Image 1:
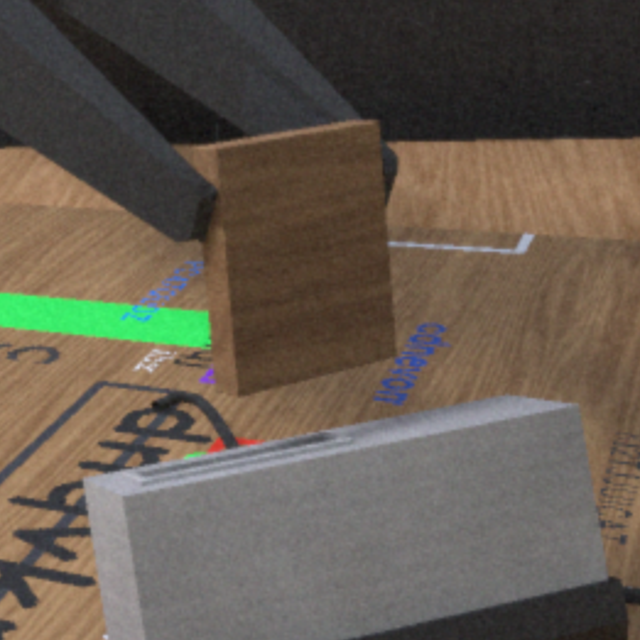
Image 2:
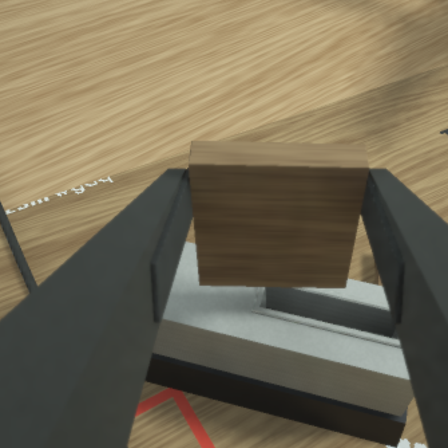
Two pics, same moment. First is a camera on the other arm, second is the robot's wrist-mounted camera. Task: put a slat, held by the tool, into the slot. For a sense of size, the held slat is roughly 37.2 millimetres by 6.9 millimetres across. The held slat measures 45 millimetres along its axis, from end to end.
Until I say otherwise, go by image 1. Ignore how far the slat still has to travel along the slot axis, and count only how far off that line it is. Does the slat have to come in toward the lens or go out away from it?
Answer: in
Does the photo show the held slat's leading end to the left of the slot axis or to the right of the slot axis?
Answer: right
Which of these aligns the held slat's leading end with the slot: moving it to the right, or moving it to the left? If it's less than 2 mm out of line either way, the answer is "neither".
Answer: left
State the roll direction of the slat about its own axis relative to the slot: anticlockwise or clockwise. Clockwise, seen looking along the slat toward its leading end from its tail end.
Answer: anticlockwise
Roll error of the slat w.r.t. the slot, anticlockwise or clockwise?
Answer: anticlockwise
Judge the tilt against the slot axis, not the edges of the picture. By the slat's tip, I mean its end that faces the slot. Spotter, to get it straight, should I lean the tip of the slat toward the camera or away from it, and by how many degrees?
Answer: Toward the camera, 7.6°
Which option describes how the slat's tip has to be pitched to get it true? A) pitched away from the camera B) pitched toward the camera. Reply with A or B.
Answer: B
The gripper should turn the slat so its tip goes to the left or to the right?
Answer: So the tip goes to the right.
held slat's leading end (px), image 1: [307, 373]
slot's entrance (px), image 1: [236, 454]
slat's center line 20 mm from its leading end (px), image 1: [299, 268]
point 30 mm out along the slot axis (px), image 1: [210, 292]
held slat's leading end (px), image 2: [272, 276]
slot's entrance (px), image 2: [330, 309]
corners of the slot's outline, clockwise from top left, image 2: [266, 281], [402, 313], [399, 339], [259, 306]
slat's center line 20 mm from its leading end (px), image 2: [275, 228]
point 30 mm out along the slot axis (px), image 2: [341, 258]
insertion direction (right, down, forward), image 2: [0.00, 0.62, 0.79]
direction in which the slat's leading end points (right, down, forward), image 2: [-0.02, 0.73, 0.69]
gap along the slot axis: 12.1 mm
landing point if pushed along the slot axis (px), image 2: [272, 295]
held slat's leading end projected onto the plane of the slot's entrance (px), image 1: [318, 438]
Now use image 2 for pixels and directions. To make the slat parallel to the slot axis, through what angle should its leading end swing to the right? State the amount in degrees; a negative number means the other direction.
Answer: +0.2
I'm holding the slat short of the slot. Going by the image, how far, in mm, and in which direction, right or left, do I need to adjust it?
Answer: 16.2 mm, right
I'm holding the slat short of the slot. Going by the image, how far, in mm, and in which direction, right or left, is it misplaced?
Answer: 16.2 mm, left
